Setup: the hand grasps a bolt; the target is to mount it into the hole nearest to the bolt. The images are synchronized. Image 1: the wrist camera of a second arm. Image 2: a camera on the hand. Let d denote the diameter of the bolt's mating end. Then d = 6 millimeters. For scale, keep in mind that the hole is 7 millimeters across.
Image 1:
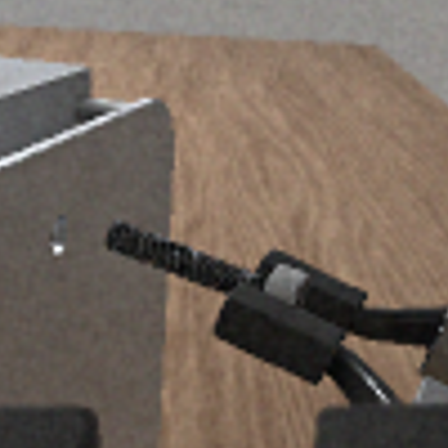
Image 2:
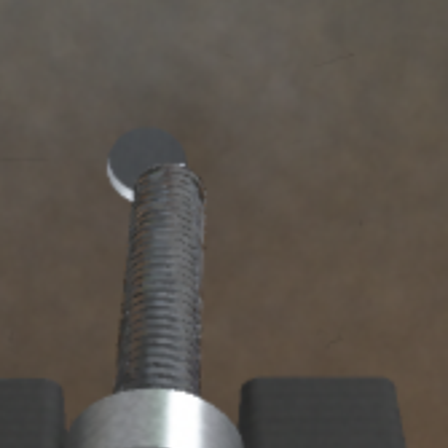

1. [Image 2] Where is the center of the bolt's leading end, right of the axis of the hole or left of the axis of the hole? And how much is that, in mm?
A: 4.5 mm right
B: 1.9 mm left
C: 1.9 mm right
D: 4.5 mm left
C
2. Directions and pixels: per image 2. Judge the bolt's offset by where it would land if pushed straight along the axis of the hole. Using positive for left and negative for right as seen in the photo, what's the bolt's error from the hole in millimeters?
-1.9 mm
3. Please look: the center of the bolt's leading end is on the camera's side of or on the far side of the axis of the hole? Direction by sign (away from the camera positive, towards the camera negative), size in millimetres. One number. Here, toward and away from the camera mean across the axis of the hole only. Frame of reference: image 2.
-1.0
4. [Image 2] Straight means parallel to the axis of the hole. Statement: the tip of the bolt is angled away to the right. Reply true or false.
true
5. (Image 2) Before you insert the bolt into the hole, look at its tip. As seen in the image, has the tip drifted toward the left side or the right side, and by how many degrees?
The right side, 2 degrees
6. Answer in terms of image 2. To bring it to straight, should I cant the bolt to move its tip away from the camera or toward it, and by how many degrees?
Tip away from the camera, 12°
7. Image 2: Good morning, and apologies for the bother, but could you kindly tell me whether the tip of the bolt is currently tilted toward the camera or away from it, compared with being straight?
Toward
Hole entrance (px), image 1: (60, 234)
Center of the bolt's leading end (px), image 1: (111, 233)
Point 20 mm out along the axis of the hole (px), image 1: (165, 250)
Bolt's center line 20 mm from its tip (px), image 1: (213, 273)
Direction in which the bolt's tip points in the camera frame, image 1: [-0.90, -0.38, 0.21]
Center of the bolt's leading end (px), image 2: (168, 192)
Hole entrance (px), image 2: (147, 165)
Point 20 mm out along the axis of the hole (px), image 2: (143, 257)
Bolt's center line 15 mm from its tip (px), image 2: (162, 306)
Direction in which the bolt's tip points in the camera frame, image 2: [0.06, -0.66, 0.75]
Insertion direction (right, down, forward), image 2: [0.03, -0.48, 0.87]
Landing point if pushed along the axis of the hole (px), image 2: (168, 155)
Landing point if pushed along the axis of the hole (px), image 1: (64, 226)
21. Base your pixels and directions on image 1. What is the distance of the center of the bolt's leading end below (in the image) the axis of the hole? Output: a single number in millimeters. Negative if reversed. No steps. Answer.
-1.5
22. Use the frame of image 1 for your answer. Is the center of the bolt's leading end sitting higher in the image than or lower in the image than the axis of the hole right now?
Higher
